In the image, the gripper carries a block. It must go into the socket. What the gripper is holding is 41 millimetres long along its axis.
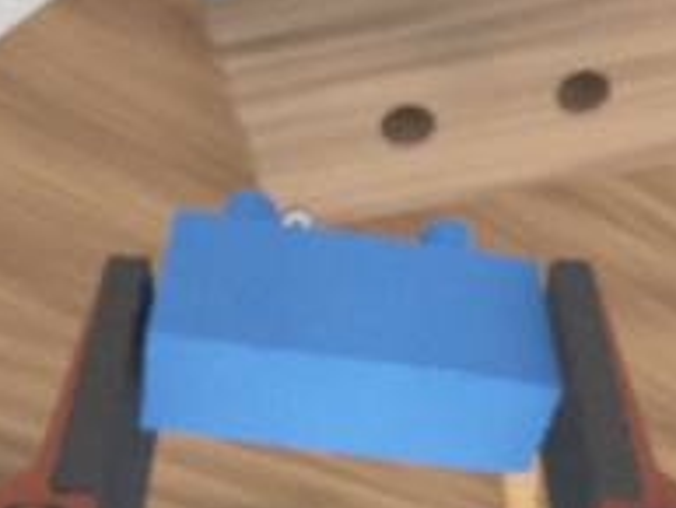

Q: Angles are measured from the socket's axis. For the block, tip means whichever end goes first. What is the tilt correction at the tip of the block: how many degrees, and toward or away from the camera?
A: 9° toward the camera

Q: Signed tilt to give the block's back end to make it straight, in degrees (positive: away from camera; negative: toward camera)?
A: +9°

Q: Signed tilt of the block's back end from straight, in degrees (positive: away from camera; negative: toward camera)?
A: -9°

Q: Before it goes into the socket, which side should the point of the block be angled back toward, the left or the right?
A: It should be angled back toward the left.

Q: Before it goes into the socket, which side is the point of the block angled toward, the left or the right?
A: It's angled toward the right.

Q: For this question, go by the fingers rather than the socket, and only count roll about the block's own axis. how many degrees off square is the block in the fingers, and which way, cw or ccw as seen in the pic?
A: 10° cw

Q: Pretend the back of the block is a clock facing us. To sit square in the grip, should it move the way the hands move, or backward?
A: It should move backward, 10°.

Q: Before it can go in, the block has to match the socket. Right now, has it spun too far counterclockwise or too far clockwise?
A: clockwise

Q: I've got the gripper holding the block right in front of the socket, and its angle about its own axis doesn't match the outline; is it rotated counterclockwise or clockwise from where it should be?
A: It's rotated 22° clockwise from where it should be.

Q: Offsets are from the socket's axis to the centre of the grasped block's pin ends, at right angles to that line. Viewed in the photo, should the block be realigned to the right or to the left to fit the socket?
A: Right

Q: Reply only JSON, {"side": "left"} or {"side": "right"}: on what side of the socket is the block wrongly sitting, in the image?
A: {"side": "left"}

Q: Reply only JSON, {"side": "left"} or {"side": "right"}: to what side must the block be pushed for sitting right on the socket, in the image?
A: {"side": "right"}

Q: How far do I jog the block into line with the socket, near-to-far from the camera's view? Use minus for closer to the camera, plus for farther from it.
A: +5 mm

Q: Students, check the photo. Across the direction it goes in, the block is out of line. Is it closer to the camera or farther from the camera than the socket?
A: Closer

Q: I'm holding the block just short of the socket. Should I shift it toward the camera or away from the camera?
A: I should shift it away from the camera.
